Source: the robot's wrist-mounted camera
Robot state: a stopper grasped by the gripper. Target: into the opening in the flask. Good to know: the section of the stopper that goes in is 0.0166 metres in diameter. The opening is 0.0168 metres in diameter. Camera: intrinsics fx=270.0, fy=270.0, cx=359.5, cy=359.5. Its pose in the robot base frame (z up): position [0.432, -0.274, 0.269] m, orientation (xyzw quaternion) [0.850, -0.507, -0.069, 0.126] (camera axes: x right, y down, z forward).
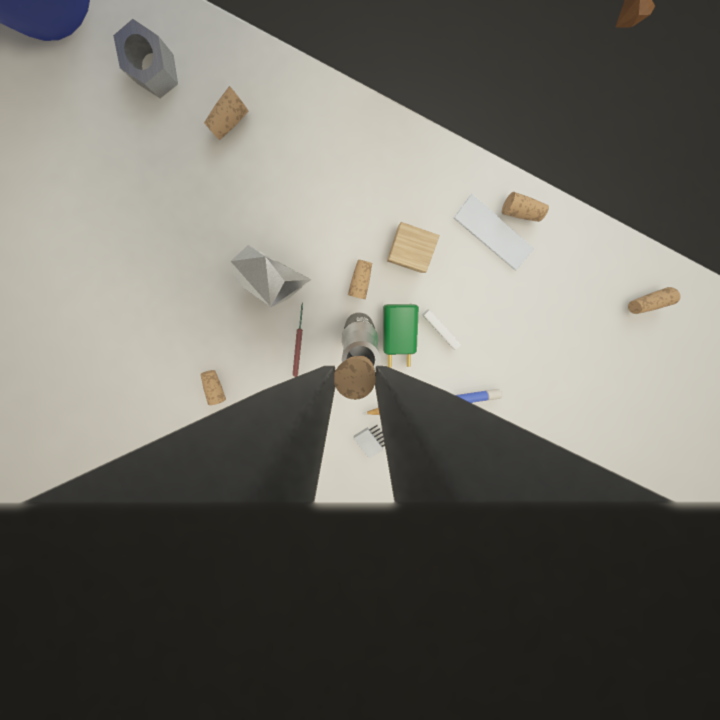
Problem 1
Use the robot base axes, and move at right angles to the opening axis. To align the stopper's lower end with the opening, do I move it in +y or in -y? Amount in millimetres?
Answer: +y, 0.1 mm
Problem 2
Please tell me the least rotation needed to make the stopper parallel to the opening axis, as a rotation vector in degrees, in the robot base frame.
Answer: [9, -7, 0]
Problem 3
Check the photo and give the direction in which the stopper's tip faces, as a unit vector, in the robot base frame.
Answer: [-0.12, -0.16, -0.98]
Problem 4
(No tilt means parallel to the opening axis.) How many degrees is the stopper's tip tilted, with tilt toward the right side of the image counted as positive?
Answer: 4°
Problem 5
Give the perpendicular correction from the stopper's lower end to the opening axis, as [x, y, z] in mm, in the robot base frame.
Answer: [1.2, 0.1, 0.0]
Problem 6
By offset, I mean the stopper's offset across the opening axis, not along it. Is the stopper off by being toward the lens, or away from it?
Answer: Away from the lens, 1.1 mm.
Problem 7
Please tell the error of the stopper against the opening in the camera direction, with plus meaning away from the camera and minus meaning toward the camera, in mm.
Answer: +1.1 mm
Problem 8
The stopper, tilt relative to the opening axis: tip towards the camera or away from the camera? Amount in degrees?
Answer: Away, 10°
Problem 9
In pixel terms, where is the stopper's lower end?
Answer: [360, 368]
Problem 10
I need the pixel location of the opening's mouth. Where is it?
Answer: [360, 359]
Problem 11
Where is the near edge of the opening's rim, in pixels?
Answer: [360, 345]
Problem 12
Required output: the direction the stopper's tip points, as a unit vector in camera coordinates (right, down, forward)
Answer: [0.07, -0.11, 0.99]
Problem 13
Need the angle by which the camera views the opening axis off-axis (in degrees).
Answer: 16°
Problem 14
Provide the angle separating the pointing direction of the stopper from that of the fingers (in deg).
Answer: 8°
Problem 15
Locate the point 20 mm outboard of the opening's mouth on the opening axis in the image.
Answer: [361, 370]
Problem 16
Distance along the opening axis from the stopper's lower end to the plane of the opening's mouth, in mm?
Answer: 12.6 mm
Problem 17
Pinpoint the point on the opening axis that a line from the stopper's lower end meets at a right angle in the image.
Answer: [361, 366]
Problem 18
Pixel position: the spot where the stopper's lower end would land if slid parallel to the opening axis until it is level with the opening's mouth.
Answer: [359, 361]
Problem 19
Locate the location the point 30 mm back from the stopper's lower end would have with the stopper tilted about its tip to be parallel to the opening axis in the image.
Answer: [361, 390]
